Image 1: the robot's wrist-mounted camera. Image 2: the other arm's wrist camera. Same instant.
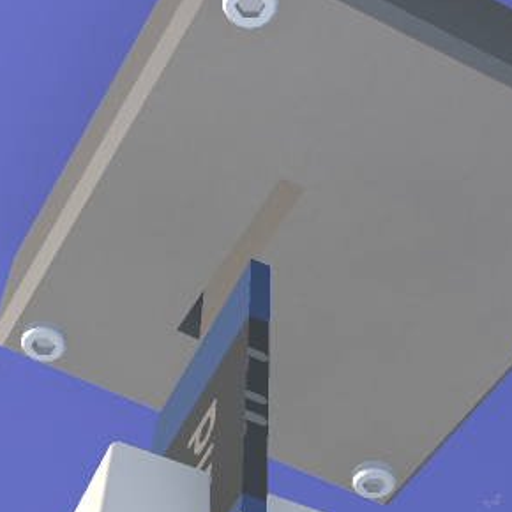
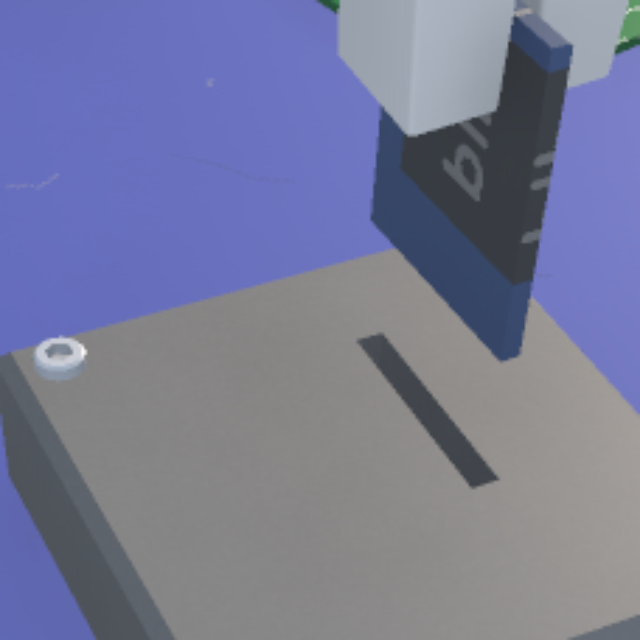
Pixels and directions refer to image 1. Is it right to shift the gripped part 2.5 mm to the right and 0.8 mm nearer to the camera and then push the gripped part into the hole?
No. Swing the gripped part's back end 2 deg further from the camera, pivoting on its leading end. Twist it 3 deg clockwise, as seen from its back end. Then make that move, and slide it straight in.
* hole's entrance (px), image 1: (238, 262)
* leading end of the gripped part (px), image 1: (210, 345)
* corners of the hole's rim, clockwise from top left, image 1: (281, 177), (306, 188), (199, 340), (176, 330)
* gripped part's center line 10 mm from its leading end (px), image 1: (204, 414)
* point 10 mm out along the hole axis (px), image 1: (235, 322)
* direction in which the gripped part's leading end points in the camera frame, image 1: [0.07, -0.48, 0.88]
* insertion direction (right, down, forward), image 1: [0.06, -0.51, 0.86]
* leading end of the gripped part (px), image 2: (442, 287)
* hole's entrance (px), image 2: (425, 407)
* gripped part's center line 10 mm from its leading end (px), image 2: (453, 199)
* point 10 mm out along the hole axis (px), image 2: (431, 326)
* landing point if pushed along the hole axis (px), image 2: (433, 391)
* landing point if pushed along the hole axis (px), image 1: (216, 266)

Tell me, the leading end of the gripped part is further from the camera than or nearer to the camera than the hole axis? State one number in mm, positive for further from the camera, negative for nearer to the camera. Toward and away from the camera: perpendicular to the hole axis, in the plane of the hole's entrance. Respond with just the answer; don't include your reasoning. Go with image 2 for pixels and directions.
2.5

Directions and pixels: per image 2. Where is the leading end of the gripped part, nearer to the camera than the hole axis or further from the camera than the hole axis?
further
